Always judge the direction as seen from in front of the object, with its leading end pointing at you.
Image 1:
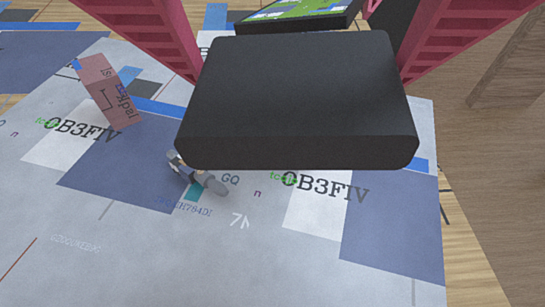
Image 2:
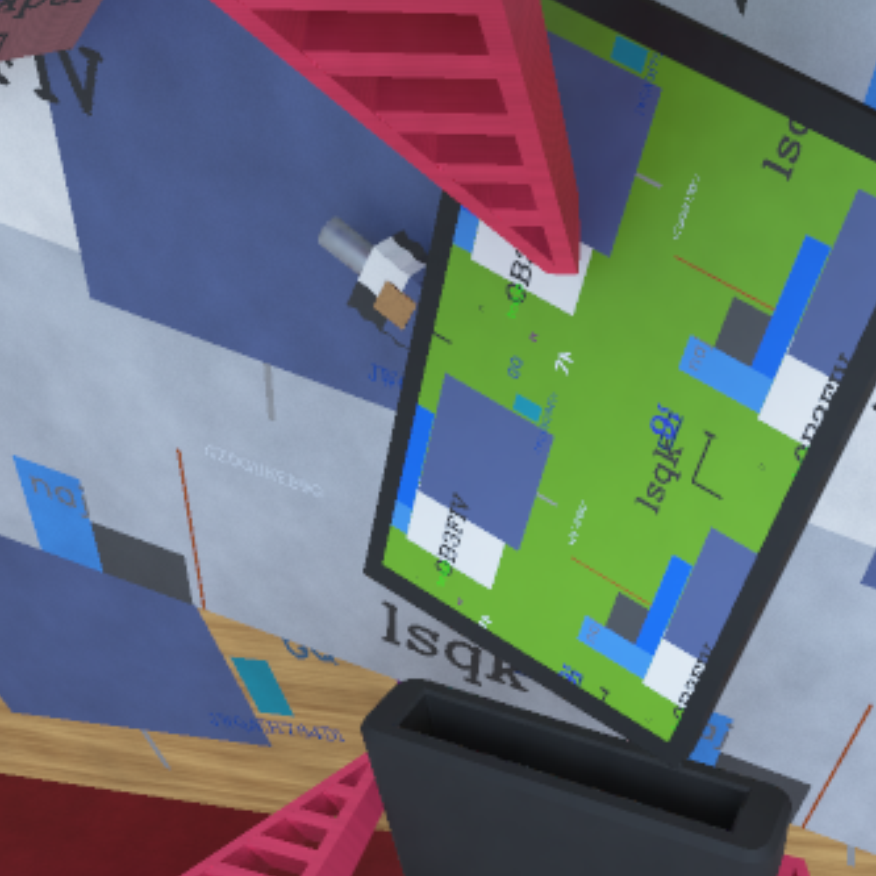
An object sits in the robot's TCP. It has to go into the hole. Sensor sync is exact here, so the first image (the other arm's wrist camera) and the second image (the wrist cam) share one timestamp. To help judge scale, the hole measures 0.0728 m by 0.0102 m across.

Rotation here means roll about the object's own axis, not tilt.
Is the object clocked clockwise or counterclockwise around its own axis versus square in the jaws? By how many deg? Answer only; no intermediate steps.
22° counterclockwise

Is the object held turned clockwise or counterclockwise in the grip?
counterclockwise
